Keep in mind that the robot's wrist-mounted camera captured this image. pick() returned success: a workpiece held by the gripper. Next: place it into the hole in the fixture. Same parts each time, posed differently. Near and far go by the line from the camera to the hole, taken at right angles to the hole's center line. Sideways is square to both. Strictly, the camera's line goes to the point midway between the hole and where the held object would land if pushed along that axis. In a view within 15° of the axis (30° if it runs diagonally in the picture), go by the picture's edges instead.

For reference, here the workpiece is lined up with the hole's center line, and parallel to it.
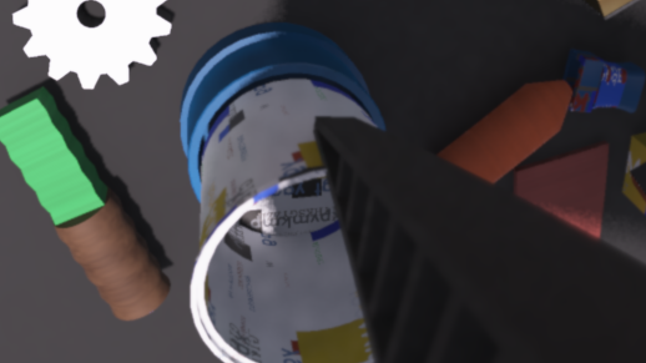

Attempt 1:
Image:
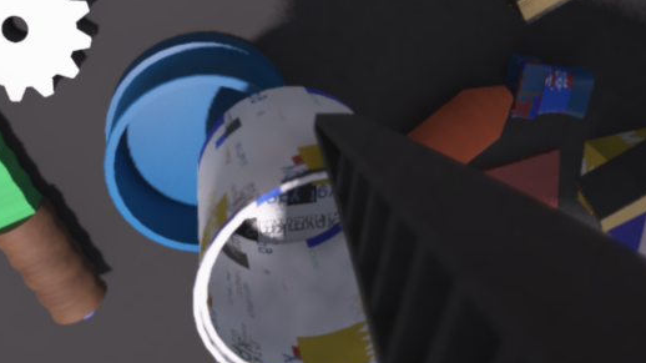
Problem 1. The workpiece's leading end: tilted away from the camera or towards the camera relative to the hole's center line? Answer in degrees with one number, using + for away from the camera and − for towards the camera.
1
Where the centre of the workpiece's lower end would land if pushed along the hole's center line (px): [284, 164]
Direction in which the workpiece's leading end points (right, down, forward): [-0.04, -0.48, 0.88]

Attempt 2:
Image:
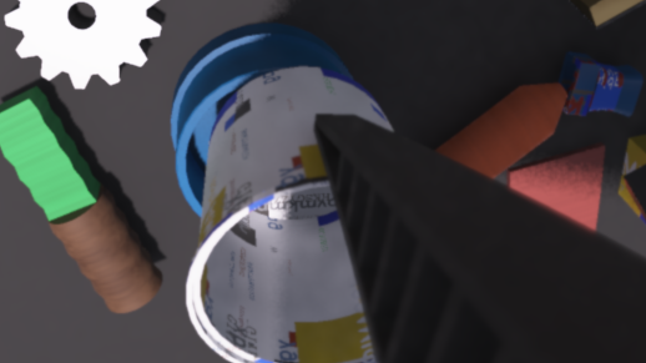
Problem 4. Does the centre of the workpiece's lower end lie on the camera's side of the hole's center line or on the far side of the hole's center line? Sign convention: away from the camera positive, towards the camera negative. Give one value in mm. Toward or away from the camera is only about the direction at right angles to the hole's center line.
-4.2
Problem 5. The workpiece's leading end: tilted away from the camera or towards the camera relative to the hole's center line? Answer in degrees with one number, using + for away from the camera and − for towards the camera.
-3
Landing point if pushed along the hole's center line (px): [297, 144]
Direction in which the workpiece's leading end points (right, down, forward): [0.04, -0.58, 0.81]

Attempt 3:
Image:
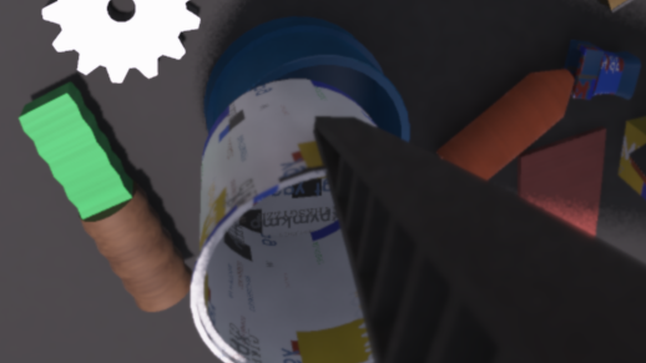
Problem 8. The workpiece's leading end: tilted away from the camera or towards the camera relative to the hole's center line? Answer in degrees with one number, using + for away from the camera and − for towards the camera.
2
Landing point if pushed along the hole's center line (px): [285, 151]
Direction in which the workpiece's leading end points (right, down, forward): [-0.01, -0.50, 0.86]

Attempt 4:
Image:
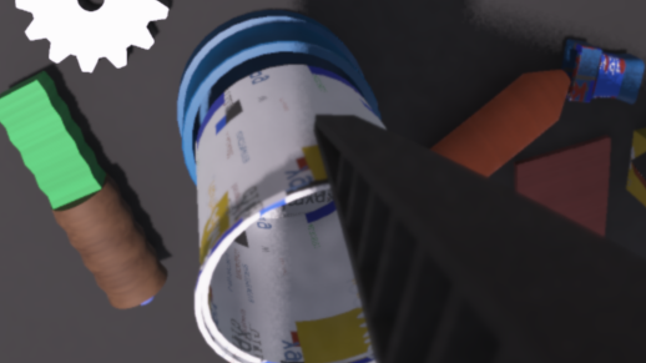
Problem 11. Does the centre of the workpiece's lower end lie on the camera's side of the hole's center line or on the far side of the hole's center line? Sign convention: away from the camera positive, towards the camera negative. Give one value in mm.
-0.3
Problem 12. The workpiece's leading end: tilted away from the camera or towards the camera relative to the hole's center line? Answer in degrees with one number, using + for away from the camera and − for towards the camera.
-10
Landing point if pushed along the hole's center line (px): [284, 139]
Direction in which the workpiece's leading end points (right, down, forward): [-0.05, -0.59, 0.81]

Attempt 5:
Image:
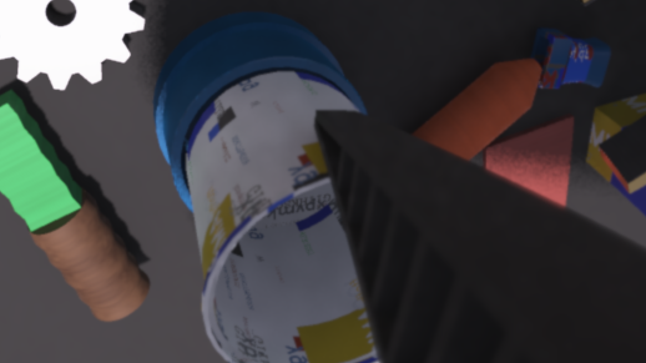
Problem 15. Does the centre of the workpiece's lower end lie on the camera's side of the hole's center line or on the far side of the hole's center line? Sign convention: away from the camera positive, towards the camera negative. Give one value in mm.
-0.1
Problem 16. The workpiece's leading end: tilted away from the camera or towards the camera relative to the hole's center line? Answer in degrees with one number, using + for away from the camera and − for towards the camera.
0
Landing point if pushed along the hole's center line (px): [275, 153]
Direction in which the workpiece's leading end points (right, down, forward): [-0.12, -0.54, 0.83]

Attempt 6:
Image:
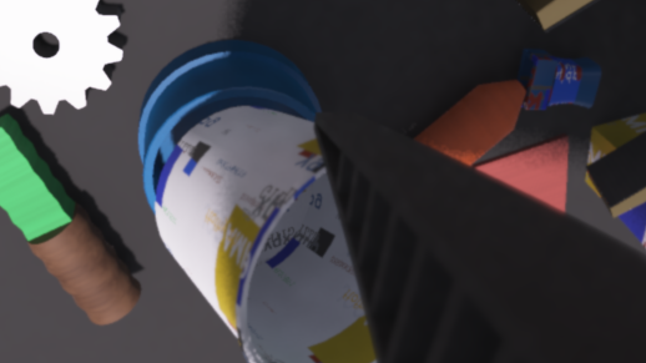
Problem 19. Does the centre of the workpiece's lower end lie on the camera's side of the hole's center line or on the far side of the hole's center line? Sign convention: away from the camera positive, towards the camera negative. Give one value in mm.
-2.0
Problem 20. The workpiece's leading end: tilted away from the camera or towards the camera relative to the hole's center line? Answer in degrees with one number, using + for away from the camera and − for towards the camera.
8
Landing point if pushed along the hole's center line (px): [235, 172]
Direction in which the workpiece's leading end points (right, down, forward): [-0.39, -0.31, 0.87]
